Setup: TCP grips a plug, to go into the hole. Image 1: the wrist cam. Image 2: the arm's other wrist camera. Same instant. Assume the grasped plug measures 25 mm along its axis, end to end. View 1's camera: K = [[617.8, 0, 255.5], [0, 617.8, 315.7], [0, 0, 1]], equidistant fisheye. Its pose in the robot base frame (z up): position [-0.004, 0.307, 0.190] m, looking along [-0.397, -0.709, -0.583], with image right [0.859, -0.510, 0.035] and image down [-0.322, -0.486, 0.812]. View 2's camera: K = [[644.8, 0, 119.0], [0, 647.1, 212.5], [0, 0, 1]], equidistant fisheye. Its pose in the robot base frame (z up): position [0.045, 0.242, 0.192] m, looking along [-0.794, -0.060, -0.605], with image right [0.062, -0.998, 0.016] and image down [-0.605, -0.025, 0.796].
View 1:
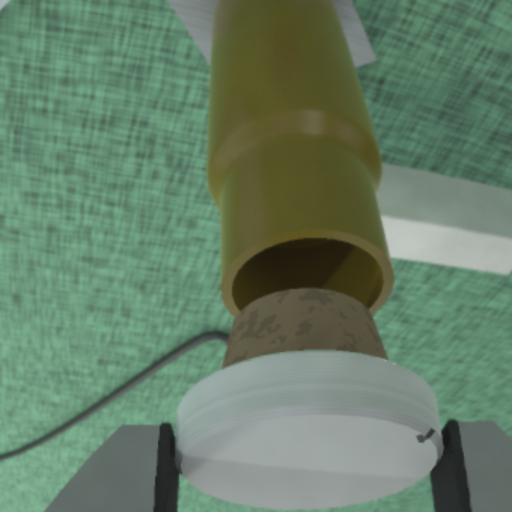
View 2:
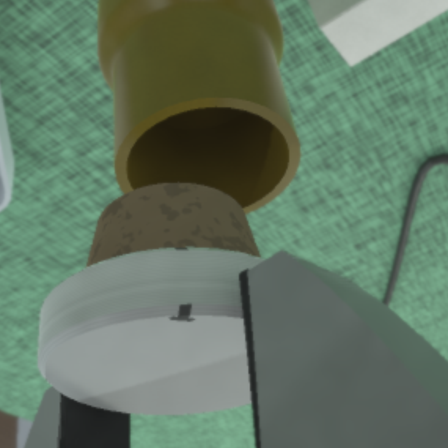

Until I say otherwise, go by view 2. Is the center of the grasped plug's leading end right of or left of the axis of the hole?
Left

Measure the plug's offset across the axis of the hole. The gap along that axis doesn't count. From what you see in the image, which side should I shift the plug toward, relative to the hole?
The right

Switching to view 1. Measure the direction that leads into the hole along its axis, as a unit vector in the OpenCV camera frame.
[-0.04, -0.81, 0.58]

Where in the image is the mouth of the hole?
(308, 289)

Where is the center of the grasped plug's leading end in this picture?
(303, 332)

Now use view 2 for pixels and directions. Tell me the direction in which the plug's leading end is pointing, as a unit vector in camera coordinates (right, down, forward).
[0.00, -0.81, 0.58]

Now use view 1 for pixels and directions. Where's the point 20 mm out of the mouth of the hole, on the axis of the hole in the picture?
(317, 379)

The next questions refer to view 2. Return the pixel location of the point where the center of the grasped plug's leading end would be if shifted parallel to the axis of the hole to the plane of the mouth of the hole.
(166, 159)

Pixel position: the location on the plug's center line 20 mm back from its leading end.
(177, 343)

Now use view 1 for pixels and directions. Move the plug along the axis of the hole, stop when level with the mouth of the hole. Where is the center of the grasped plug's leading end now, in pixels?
(296, 264)

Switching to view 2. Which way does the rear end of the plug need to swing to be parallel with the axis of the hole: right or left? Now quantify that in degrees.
Right, 1.2 degrees

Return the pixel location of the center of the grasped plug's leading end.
(171, 229)

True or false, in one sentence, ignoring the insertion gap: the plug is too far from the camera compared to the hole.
False, it is not too far from the camera.

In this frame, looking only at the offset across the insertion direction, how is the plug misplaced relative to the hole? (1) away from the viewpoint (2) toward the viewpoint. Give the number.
2

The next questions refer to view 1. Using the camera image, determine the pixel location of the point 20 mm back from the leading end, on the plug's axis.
(308, 441)

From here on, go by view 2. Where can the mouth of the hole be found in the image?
(208, 167)

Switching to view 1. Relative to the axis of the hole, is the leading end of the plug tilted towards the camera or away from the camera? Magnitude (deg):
0.0 degrees

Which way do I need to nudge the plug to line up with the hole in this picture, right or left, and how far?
Right, 2 mm

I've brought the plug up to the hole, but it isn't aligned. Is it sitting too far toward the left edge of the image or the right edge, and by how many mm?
The left edge, 2 mm
